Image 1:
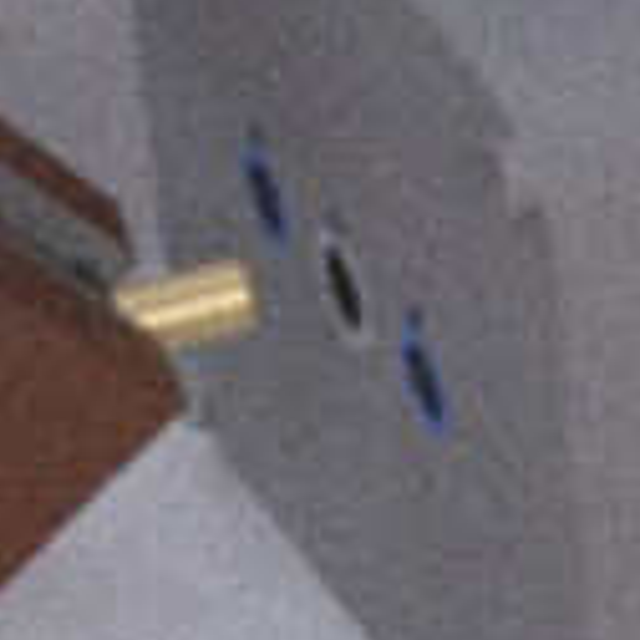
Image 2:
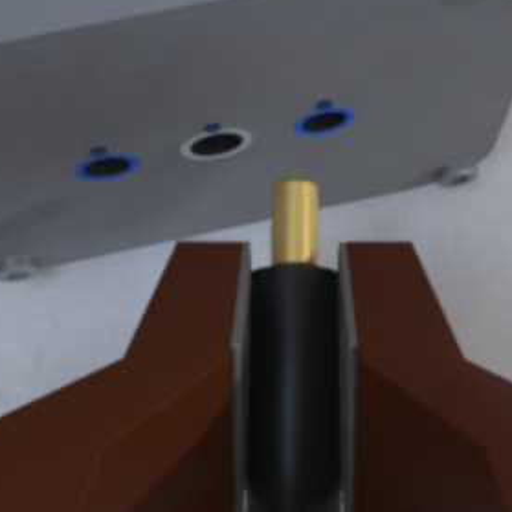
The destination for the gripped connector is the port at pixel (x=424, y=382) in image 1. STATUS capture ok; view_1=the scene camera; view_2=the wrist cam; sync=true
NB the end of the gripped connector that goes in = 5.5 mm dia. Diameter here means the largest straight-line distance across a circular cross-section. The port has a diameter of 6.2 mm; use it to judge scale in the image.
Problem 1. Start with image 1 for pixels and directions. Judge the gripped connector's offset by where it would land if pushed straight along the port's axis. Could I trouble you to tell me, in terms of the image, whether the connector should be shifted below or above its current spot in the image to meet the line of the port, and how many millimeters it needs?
Below, 10.4 mm
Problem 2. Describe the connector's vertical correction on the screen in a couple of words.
Move it down
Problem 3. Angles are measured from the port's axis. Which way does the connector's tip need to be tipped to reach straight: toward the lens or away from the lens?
Away from the lens, by 12°.
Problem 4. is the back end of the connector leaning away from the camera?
yes
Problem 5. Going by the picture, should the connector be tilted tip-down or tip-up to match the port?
tip-up
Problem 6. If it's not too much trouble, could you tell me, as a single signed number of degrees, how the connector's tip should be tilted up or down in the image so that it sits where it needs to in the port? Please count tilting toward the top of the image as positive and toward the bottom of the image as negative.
+4°
